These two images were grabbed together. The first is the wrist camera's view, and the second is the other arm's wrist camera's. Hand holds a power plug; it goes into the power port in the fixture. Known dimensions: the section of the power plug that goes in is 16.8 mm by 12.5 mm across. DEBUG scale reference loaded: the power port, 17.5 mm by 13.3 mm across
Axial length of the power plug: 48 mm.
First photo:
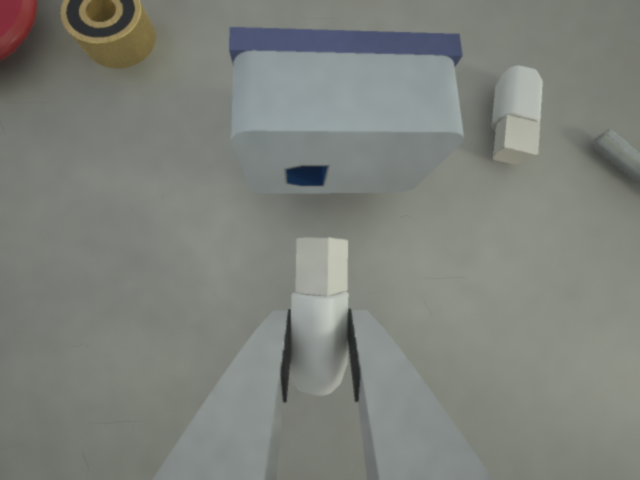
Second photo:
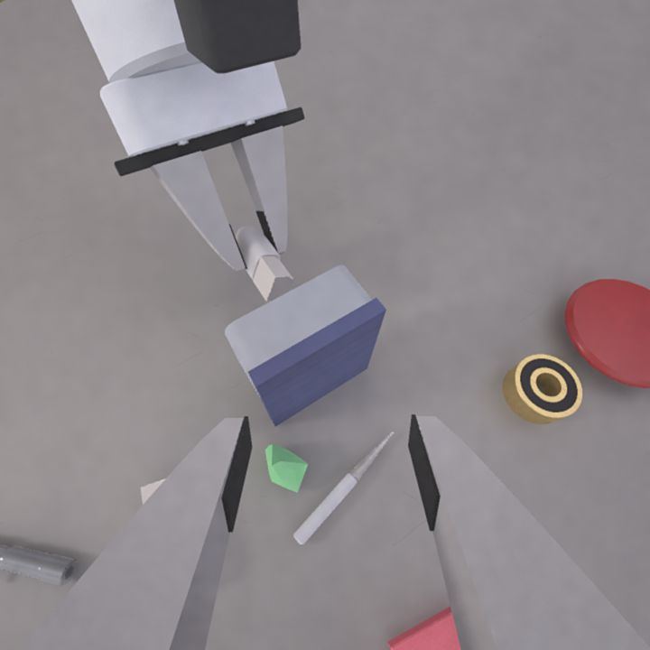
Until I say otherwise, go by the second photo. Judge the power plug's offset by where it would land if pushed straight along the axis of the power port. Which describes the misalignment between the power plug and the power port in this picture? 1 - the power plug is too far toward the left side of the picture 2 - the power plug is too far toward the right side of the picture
1

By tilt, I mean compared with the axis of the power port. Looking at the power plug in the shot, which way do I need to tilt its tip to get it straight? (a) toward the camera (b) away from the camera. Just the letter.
b
